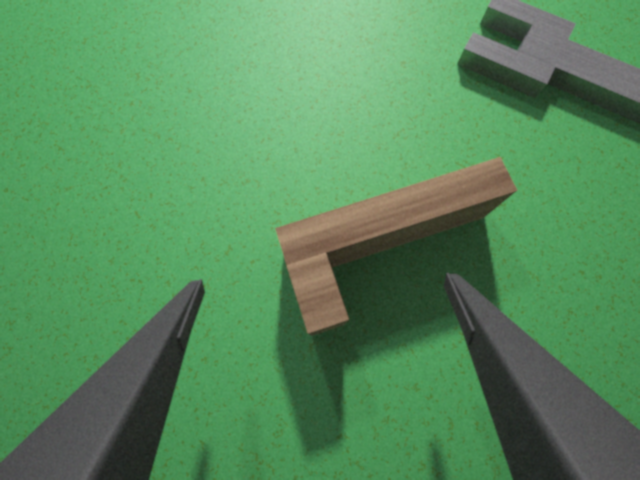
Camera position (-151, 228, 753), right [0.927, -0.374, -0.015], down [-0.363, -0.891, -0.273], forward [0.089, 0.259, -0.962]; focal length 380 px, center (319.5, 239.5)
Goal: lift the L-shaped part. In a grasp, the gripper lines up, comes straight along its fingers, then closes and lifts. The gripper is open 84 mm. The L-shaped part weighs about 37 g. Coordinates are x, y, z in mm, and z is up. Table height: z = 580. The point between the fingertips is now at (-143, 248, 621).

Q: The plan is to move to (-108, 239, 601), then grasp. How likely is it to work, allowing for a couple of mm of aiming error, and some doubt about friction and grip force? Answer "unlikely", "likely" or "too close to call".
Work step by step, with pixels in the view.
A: Open fingertips: (309, 283) and (518, 278)
Their height above the table: 21 mm
Way in: a finger hits the L-shaped part at (306, 327).
Answer: unlikely

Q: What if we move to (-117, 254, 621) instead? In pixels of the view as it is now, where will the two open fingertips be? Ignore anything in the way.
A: (268, 242) and (502, 236)

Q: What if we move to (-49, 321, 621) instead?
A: (365, 43) and (566, 37)

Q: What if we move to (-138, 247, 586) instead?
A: (240, 297) and (432, 292)

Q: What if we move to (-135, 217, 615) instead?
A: (257, 362) and (502, 356)

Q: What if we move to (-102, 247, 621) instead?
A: (316, 245) and (551, 239)

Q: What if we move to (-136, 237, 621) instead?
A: (234, 306) and (479, 300)
